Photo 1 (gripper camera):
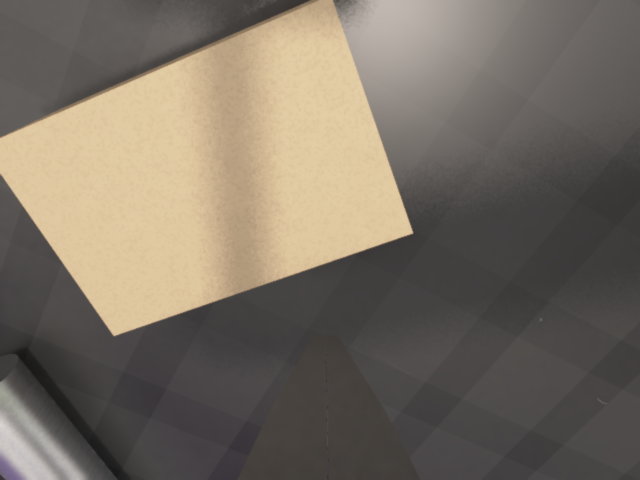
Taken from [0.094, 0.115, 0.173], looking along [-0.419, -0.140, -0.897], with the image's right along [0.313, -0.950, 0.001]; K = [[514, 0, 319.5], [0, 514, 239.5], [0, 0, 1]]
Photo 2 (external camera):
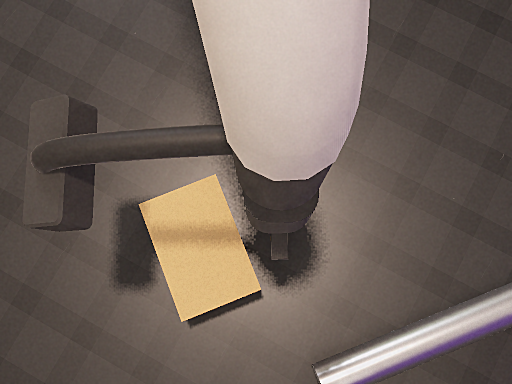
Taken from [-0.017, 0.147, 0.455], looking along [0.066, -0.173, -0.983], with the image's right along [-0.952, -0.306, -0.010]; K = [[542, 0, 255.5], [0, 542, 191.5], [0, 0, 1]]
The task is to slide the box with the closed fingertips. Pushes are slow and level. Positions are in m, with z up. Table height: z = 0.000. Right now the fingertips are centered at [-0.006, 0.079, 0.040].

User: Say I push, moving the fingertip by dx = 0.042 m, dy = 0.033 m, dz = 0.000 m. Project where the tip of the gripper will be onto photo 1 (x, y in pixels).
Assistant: [261, 206]

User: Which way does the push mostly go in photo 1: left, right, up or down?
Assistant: up

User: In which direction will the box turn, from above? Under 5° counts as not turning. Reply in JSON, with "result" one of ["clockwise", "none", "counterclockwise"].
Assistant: {"result": "counterclockwise"}

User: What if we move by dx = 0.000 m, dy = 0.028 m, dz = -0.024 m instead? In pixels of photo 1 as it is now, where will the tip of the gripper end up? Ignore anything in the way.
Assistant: [252, 290]
